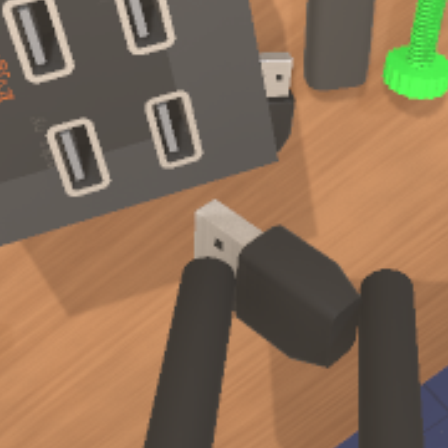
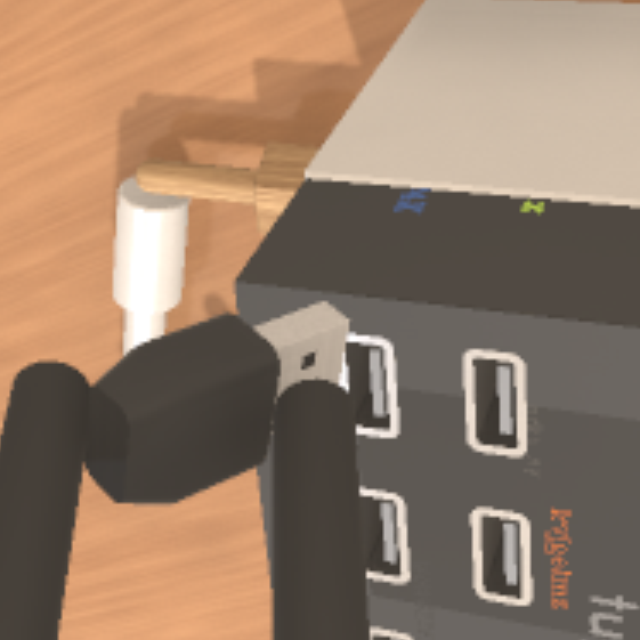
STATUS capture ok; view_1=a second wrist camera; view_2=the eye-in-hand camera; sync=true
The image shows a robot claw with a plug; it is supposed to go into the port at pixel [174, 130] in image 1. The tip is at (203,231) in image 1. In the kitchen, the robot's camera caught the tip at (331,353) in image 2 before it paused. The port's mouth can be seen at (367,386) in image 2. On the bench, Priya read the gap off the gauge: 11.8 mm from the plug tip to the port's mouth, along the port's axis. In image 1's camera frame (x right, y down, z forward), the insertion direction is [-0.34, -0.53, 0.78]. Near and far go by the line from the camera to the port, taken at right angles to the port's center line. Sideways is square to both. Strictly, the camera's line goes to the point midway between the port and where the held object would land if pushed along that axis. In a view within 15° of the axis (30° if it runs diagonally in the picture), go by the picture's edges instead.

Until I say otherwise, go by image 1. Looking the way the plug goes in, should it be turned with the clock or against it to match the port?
Against it

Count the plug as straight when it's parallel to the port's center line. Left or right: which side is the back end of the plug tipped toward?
Right

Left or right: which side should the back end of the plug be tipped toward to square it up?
Left

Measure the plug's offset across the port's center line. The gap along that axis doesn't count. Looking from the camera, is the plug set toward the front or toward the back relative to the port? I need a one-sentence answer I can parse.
It is set toward the back.

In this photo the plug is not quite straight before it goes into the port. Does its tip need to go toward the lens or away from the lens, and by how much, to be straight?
Away from the lens, 12°

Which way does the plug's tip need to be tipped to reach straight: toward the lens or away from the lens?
Away from the lens, by 12°.

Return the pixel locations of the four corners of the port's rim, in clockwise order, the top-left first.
(151,104), (181,96), (196,155), (167,163)

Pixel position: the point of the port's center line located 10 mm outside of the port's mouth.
(187,166)

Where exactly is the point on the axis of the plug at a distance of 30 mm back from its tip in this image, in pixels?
(343,332)

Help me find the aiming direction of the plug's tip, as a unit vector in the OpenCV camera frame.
[-0.77, -0.43, 0.47]

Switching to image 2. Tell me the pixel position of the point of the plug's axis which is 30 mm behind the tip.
(107,444)

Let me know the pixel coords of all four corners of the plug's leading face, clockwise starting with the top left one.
(325,299), (352,319), (336,407), (311,386)

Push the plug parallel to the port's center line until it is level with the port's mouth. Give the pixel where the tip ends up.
(361,298)

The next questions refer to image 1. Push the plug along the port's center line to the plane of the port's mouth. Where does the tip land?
(188,187)

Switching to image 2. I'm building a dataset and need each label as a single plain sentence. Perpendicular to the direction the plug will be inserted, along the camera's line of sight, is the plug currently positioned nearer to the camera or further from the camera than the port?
It is positioned nearer to the camera.

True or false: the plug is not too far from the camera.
True

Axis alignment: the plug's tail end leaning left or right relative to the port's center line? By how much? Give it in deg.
Left, 30°

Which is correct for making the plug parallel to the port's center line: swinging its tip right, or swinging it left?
Left
